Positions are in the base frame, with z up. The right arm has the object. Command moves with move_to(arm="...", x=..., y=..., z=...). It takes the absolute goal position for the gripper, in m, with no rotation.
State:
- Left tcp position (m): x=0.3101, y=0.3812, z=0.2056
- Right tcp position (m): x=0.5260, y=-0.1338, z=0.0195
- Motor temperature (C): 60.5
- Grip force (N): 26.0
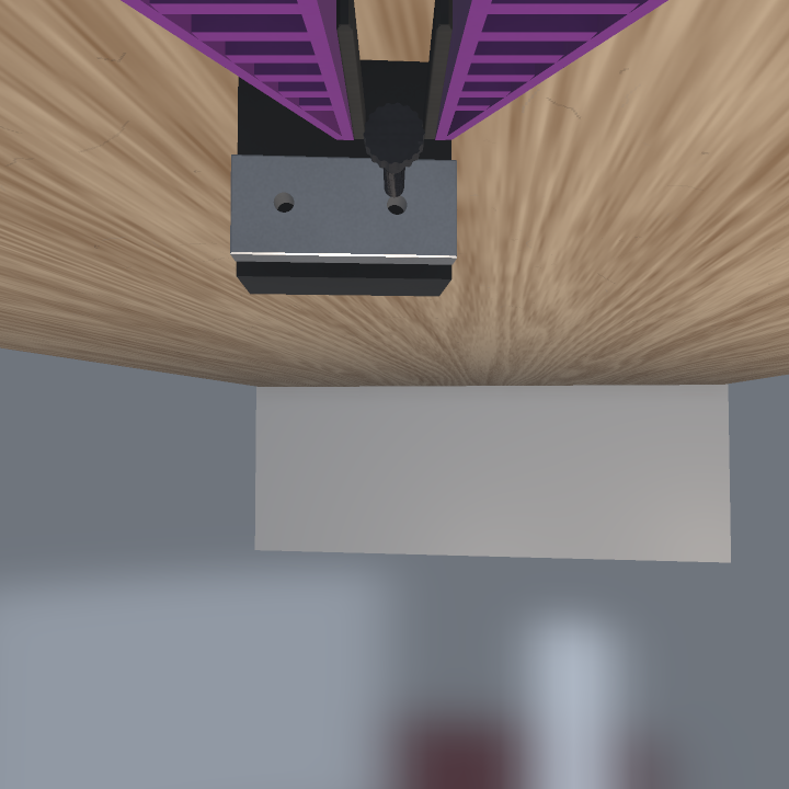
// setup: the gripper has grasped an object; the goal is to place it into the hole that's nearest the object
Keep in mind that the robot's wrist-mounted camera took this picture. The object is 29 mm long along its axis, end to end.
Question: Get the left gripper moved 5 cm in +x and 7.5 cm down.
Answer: move_to(arm="left", x=0.3601, y=0.3812, z=0.1306)
